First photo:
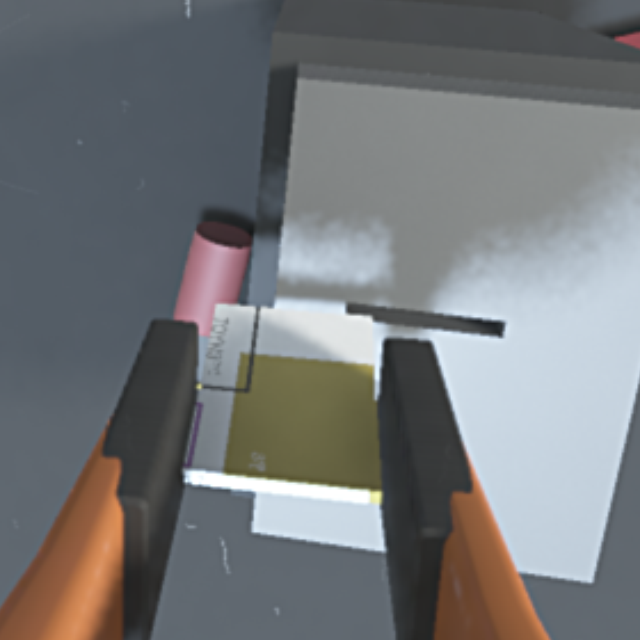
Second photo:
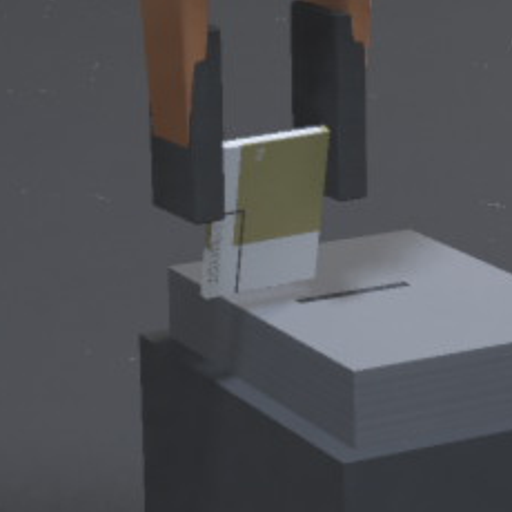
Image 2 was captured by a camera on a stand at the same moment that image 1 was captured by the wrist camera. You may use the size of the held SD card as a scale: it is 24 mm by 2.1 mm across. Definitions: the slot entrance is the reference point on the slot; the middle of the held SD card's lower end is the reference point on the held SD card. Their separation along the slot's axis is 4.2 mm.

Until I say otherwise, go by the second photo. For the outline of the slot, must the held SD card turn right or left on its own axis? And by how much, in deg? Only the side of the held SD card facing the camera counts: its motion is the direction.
left, 3 degrees

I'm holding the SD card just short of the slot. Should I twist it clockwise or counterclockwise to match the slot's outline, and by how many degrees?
Clockwise, 3 degrees.

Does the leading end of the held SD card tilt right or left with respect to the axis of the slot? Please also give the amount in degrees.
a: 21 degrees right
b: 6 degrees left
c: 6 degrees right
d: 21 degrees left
b

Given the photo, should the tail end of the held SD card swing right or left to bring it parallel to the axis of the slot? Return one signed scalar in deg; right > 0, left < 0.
-6

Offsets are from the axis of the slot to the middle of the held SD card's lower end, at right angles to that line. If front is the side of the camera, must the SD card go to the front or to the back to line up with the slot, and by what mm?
To the back, 9.1 mm.

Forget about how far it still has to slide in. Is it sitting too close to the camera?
Yes

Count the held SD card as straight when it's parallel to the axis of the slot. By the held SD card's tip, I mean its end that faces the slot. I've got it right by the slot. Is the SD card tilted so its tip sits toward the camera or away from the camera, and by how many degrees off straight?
Tip away from the camera, 13°

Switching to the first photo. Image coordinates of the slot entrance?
(424, 320)

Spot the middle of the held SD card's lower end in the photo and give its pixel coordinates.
(292, 314)

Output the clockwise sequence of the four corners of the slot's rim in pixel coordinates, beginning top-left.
(346, 302), (506, 321), (503, 338), (344, 319)

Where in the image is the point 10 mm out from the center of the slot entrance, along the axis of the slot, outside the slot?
(433, 351)

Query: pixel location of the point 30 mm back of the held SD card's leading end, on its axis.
(281, 474)

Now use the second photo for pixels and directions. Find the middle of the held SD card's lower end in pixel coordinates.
(258, 286)

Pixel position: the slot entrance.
(353, 292)

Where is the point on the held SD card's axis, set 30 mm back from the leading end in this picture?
(271, 146)

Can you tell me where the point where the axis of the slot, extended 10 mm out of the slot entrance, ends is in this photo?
(352, 243)

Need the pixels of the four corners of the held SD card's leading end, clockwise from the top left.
(200, 294), (309, 273), (314, 278), (205, 299)

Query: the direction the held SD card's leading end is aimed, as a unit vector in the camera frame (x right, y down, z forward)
[-0.10, 0.91, 0.41]

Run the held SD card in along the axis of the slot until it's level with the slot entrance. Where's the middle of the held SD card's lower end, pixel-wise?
(258, 307)

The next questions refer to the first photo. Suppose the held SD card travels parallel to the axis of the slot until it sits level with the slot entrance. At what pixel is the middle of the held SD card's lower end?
(293, 302)
